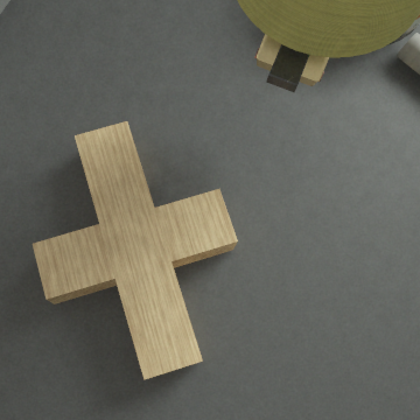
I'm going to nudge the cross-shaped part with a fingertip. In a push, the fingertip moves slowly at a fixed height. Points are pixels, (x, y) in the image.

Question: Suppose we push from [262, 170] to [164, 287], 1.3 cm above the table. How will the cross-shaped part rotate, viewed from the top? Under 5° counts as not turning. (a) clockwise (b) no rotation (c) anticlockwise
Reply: a
